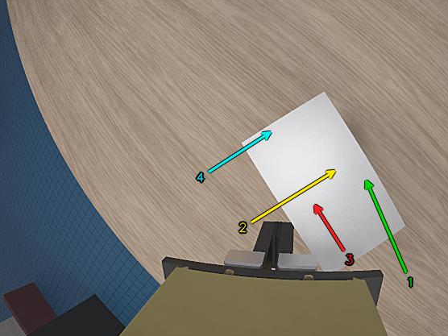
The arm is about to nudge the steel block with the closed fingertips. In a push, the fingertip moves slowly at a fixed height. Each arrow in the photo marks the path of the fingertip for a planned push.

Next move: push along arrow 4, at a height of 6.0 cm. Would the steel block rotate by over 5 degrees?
Yes

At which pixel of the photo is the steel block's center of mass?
(320, 181)

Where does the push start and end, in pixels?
From (209, 171) to (269, 132)
